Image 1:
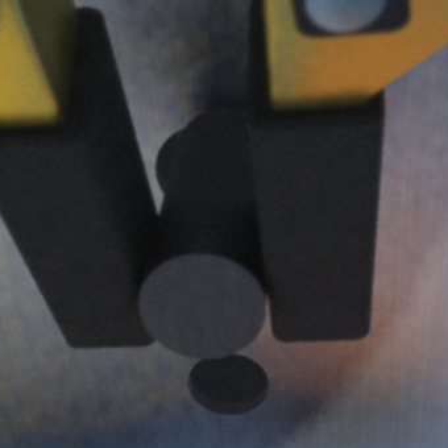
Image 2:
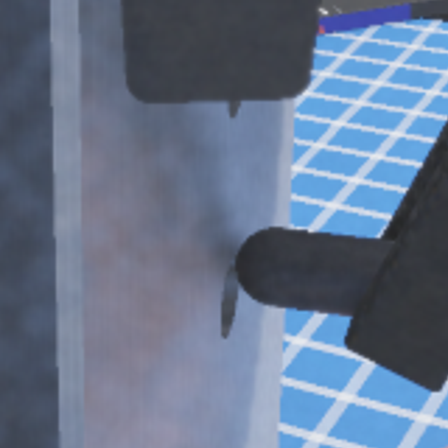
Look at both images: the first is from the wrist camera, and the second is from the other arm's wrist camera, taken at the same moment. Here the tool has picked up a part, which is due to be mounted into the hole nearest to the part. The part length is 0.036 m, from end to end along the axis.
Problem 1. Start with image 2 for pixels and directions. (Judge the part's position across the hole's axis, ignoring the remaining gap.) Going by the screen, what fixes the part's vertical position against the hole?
Bring it lower

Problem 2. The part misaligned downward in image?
No

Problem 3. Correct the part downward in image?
Yes

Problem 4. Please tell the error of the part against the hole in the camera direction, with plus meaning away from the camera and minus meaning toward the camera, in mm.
+0.7 mm
